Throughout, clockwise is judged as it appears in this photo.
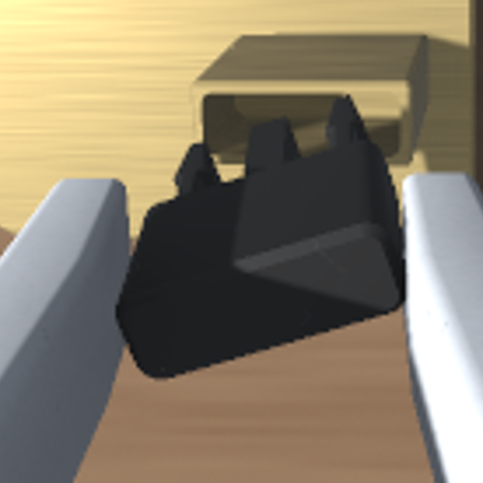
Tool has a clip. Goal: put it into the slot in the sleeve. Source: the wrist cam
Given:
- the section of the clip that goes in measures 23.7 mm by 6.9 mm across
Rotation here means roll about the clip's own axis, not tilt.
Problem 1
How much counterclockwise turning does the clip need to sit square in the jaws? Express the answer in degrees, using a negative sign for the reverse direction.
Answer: -18
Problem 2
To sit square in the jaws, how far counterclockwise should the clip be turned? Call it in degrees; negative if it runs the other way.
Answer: -18
